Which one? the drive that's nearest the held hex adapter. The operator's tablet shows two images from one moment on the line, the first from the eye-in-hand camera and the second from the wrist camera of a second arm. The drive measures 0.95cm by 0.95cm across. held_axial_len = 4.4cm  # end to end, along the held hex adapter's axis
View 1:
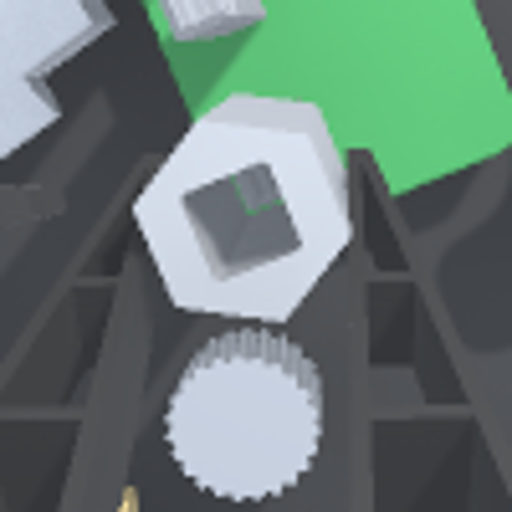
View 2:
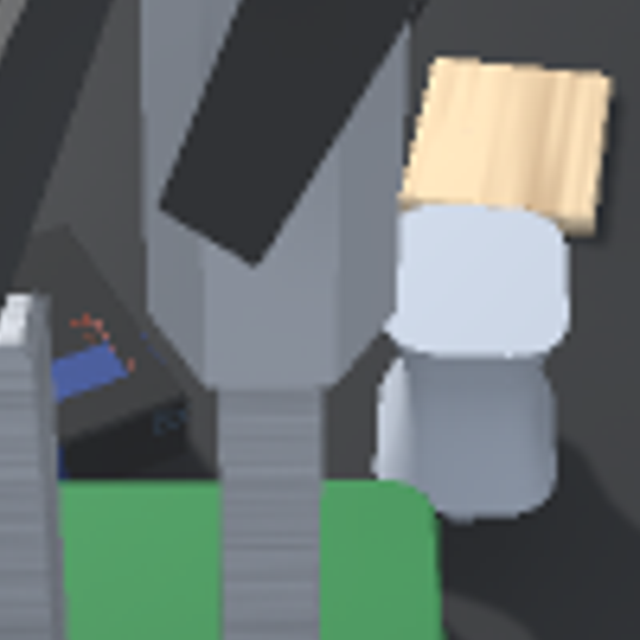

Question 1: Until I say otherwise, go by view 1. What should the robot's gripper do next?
It's lined up and straight, so guide it straight on.
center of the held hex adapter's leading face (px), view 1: (266, 169)
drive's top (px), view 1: (266, 169)
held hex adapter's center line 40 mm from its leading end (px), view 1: (244, 215)
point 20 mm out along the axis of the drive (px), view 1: (254, 188)
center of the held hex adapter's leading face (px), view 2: (272, 314)
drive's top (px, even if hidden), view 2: (271, 317)
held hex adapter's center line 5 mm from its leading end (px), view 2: (272, 271)
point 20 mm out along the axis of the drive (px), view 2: (272, 138)
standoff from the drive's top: 0.2 mm
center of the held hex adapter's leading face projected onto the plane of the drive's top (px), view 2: (272, 316)
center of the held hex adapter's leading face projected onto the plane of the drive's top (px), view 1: (267, 169)
